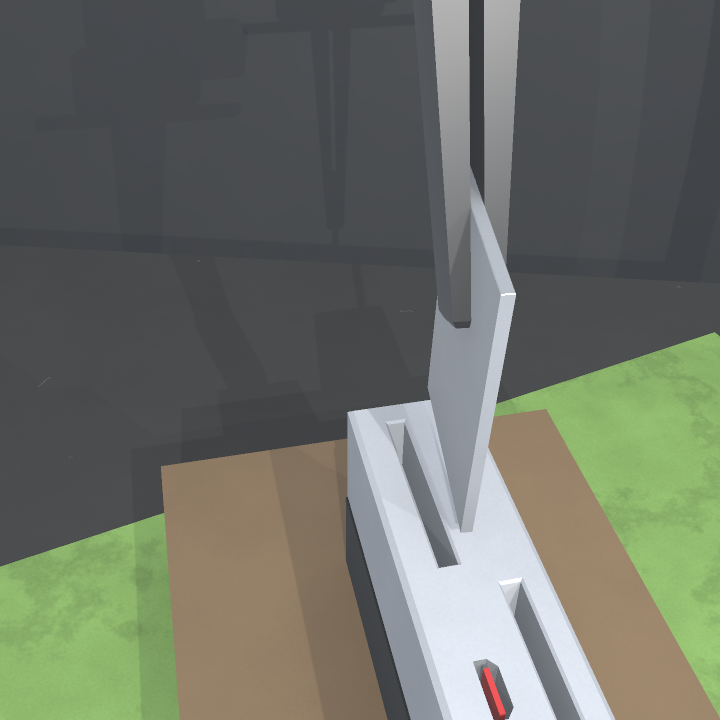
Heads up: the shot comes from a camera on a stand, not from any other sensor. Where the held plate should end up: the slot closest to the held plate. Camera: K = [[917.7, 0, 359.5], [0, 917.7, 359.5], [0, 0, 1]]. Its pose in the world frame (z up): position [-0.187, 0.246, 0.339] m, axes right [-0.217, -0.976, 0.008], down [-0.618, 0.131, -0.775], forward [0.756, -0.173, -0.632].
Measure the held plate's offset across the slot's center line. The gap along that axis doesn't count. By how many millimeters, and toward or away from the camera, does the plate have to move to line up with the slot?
7.4 mm toward the camera.

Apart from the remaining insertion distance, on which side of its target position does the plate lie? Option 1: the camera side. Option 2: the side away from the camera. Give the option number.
2

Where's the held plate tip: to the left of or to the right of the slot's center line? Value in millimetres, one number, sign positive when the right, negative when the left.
6.7

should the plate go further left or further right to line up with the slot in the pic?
further left

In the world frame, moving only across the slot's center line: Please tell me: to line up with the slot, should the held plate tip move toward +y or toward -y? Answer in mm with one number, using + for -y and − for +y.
-8.8

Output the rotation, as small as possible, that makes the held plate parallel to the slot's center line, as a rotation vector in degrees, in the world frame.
[0, 6, 0]

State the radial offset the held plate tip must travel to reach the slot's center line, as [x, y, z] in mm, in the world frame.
[-4.7, 8.8, 0.0]

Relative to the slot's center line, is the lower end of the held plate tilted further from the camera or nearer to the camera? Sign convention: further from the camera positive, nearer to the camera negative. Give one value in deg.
5

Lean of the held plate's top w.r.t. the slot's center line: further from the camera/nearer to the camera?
nearer

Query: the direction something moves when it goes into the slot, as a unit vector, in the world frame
[0.00, 0.00, -1.00]

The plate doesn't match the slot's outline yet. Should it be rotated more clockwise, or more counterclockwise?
It should be rotated more counterclockwise.

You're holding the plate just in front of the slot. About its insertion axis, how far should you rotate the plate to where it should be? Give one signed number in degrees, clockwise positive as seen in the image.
-6°

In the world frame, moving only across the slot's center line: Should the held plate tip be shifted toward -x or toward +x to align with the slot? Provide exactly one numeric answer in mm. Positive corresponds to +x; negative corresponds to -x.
-4.7

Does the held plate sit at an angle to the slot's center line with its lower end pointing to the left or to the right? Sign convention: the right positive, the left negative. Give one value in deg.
-1

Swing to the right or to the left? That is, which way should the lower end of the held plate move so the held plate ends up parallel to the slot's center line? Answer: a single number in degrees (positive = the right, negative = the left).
1

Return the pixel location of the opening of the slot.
(420, 487)

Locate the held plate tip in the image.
(448, 454)

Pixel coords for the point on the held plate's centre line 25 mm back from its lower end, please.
(457, 390)

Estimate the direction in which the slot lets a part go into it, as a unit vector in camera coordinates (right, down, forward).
[-0.01, 0.78, 0.63]

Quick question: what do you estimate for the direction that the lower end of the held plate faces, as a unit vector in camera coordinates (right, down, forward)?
[-0.02, 0.71, 0.70]

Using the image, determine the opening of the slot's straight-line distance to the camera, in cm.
24.7 cm

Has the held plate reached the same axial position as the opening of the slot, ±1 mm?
no

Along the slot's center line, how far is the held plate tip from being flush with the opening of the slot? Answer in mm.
5.7 mm

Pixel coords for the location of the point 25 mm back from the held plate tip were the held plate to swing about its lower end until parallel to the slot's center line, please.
(455, 383)
